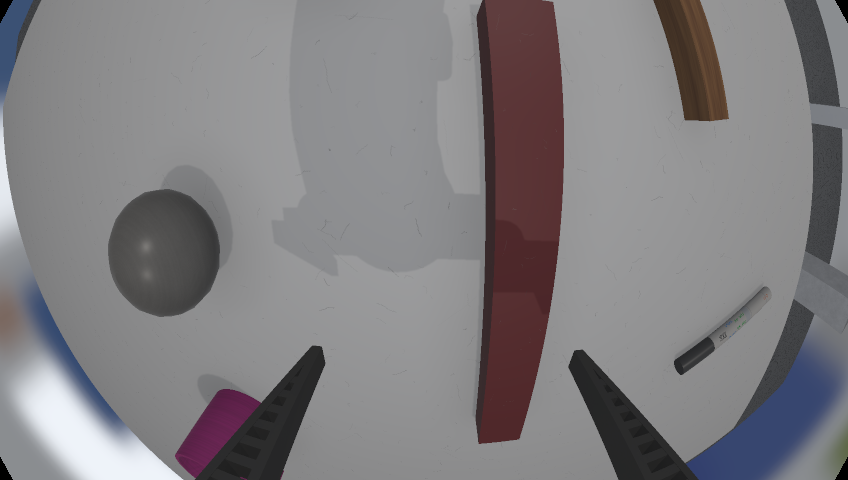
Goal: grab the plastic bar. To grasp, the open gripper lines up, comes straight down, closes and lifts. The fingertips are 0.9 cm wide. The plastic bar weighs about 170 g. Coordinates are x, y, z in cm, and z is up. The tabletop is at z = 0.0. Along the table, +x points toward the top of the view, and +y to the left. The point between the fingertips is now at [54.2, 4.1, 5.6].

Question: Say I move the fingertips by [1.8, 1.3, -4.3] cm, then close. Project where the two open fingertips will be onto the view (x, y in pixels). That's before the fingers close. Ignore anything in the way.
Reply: [320, 268] and [522, 276]

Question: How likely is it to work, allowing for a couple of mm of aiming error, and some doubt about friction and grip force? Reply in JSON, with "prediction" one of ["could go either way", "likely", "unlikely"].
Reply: {"prediction": "unlikely"}

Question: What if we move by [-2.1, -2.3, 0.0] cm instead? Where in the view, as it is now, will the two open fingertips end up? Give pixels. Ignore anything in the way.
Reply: [384, 395] and [599, 386]

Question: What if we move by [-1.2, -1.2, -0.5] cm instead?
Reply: [359, 371] and [583, 368]

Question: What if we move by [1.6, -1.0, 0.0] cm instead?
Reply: [340, 325] and [601, 325]
